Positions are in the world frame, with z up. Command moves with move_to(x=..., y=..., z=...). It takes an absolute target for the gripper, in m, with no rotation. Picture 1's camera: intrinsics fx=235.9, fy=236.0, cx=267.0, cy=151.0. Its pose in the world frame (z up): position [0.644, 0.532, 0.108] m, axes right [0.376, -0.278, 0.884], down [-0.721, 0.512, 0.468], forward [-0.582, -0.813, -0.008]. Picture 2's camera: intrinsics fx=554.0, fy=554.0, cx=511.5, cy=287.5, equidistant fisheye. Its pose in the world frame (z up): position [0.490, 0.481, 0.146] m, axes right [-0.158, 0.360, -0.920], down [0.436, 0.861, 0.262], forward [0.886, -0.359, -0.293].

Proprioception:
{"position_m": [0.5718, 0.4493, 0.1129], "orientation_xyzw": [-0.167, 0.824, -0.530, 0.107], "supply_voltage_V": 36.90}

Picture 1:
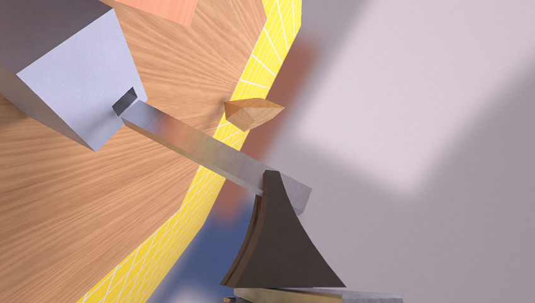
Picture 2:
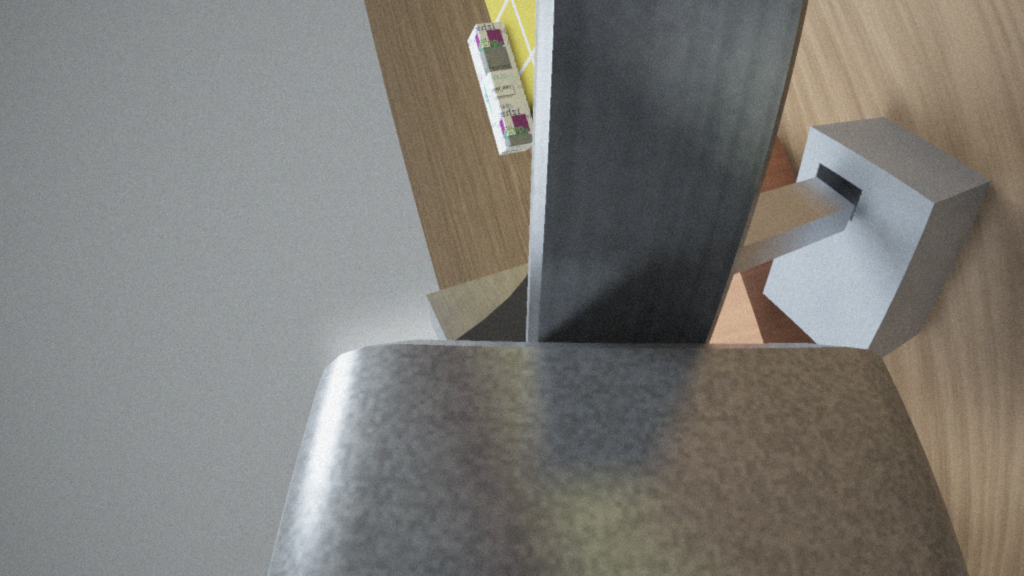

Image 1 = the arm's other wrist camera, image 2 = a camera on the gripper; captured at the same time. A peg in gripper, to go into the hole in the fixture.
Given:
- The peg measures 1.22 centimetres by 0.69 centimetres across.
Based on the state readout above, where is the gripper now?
[0.5718, 0.4493, 0.1129]
